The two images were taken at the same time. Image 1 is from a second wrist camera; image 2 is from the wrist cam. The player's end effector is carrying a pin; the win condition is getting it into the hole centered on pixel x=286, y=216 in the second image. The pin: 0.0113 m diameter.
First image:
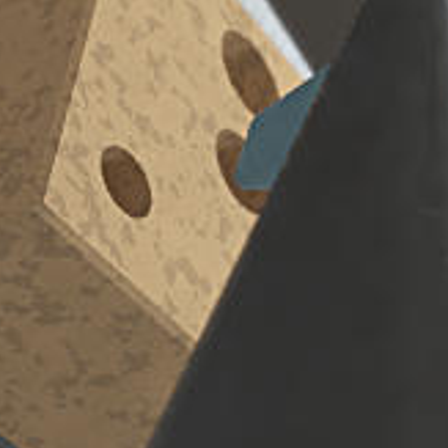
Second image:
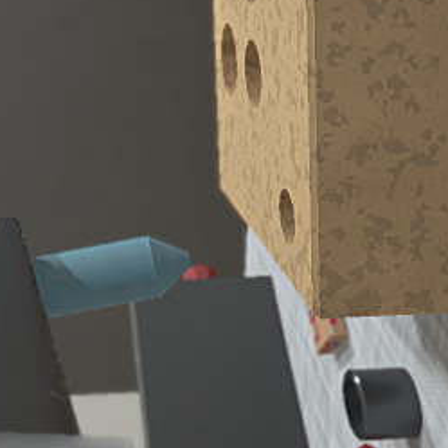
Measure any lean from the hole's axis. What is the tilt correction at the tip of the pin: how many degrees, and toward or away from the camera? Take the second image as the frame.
5° away from the camera

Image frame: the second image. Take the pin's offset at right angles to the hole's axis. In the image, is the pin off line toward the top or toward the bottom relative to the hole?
Toward the bottom

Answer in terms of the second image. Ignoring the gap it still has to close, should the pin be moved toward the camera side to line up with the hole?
No

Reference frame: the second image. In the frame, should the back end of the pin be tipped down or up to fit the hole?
up

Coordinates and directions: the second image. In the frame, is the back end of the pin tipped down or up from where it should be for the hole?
down
